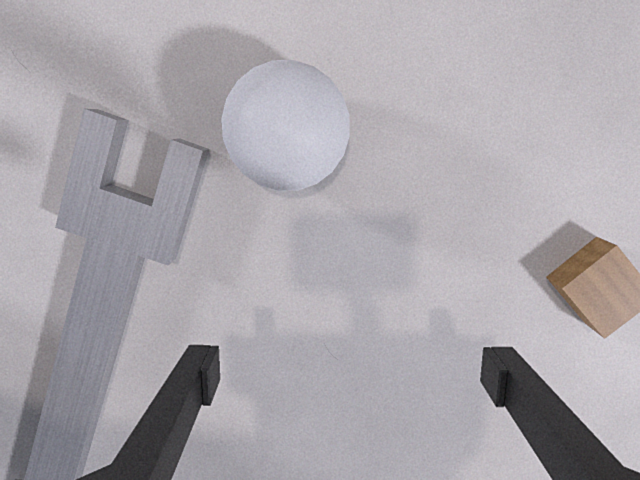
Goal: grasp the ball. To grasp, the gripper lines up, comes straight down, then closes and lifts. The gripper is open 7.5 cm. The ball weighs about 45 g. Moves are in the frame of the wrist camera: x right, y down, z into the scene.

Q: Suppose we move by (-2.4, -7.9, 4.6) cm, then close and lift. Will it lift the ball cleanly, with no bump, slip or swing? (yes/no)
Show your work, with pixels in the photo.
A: Open fingertips: (179, 123) and (378, 125)
Their height above the table: 4.3 cm
Way in: clear.
The fingers overlap it by 1.0 cm from their tips.
They meet a corner or a slope.
That's too steep for friction to hold.
Answer: no
